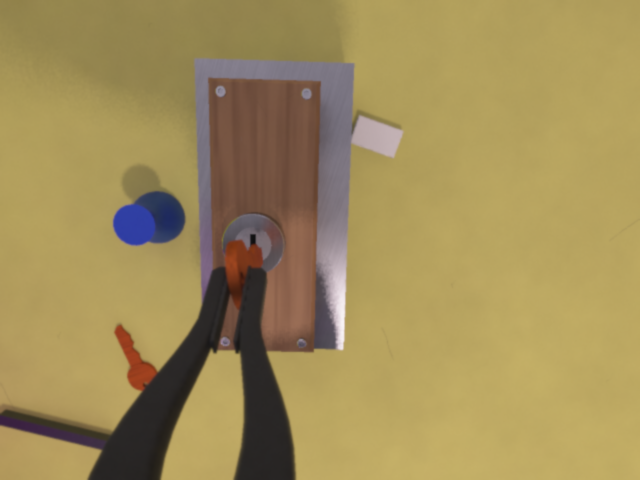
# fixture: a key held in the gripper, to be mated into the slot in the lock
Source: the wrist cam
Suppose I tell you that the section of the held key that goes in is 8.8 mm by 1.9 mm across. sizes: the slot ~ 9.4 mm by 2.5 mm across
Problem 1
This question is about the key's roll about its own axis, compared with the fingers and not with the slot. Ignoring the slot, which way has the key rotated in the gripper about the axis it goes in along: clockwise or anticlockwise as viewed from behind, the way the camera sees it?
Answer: anticlockwise

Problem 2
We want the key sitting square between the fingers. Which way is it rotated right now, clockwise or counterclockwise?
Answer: Right now it's rotated counterclockwise, by 11°.

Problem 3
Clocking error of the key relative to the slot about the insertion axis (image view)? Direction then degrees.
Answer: CCW 11 deg

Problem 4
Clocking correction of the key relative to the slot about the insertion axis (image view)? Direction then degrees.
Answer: CW 11 deg

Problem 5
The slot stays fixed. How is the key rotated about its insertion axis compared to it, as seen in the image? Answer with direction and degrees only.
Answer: counterclockwise 11 degrees

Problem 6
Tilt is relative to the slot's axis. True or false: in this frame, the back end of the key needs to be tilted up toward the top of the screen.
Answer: False

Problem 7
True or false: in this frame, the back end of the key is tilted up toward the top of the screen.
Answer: True

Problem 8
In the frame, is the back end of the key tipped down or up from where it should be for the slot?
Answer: up

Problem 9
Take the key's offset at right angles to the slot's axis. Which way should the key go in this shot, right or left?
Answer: It should go left.

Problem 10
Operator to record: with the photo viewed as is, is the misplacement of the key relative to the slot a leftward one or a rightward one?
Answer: Rightward
